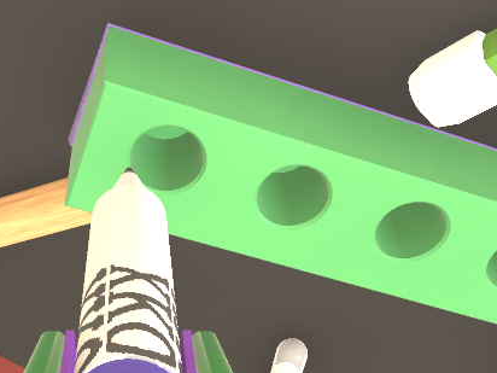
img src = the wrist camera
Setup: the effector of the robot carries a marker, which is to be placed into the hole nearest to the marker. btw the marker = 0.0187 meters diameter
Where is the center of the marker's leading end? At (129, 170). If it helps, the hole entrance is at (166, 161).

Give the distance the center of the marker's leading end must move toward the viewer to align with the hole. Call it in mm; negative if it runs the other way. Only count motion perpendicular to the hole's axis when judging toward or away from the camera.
2.8

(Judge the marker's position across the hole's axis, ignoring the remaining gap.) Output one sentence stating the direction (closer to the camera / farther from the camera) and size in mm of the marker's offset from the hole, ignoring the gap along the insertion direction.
The marker is 2.8 mm farther from the camera.

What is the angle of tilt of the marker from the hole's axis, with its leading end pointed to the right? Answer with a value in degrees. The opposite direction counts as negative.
-1

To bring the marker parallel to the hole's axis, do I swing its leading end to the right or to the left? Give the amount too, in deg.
right, 1 degree

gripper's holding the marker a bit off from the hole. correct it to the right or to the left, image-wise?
to the right

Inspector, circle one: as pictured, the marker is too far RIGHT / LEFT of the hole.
Left

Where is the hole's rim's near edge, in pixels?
(167, 127)

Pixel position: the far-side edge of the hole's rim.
(165, 192)

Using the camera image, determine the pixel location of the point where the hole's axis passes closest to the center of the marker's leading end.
(166, 162)

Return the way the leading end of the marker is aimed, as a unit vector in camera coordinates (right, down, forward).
[0.00, -0.50, 0.87]

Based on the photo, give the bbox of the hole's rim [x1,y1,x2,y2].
[129, 128, 203, 192]

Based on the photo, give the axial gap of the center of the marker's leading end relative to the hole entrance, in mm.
0.4 mm

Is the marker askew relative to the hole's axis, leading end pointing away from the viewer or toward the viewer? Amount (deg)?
away, 14 degrees

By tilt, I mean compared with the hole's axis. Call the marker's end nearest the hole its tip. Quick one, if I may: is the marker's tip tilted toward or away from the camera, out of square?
Away

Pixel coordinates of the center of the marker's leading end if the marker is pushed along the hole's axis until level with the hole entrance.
(129, 169)

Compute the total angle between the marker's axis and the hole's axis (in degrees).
15 degrees
